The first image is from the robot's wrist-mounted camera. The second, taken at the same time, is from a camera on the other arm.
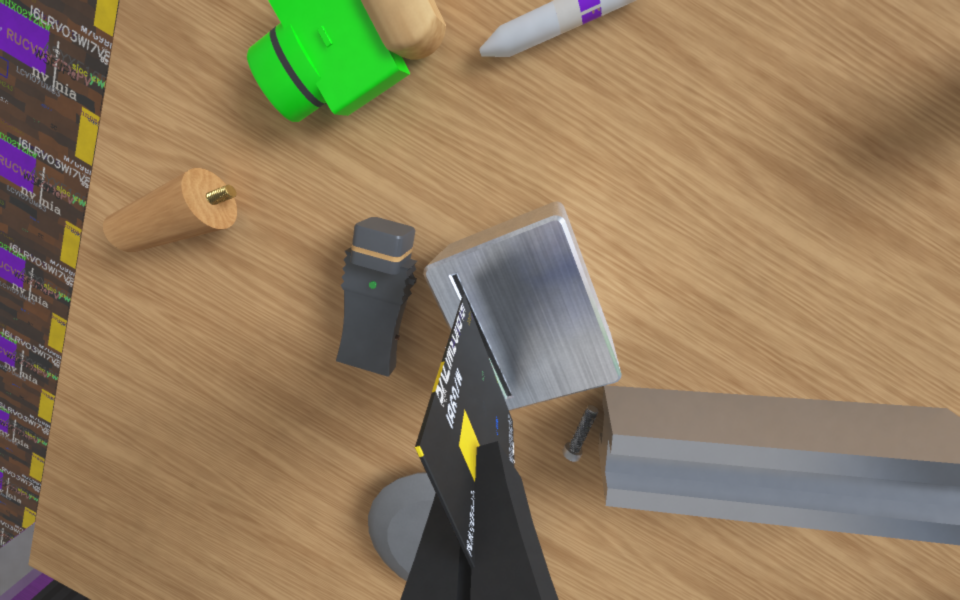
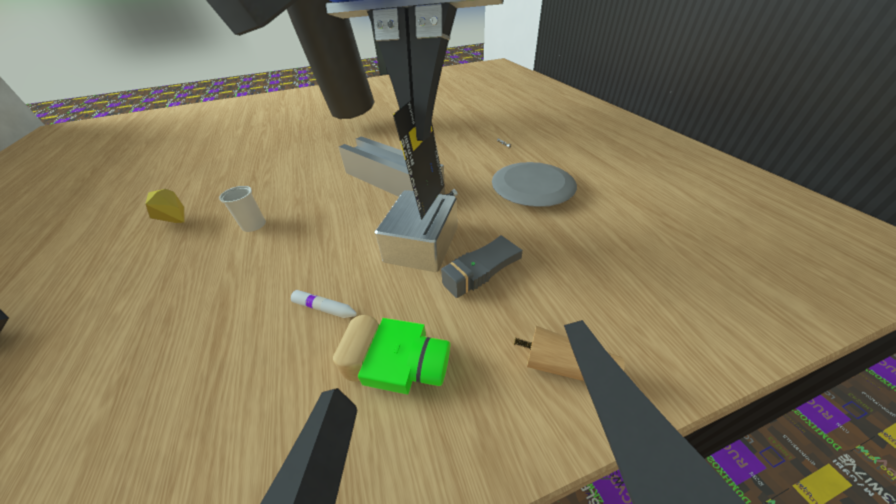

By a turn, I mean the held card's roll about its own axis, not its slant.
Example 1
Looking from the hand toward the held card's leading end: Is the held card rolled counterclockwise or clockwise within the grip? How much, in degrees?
clockwise, 3°

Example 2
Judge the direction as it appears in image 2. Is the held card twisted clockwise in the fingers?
yes
